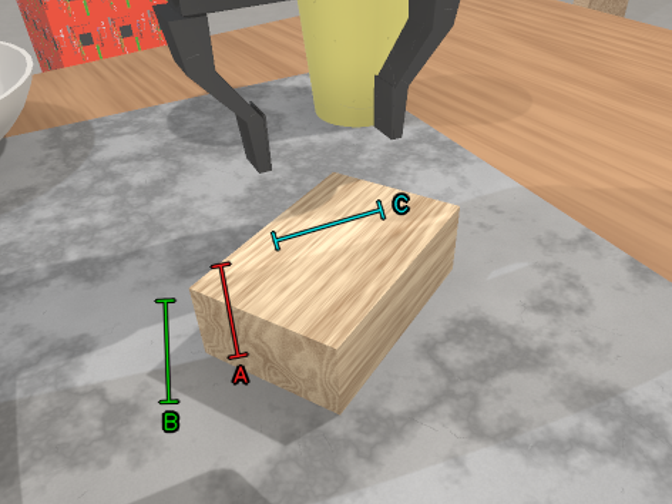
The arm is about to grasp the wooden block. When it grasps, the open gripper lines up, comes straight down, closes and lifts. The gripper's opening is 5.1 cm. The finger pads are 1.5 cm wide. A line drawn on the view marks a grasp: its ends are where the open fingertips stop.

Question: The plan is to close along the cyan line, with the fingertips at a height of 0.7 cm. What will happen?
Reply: It slips out as the fingers close.
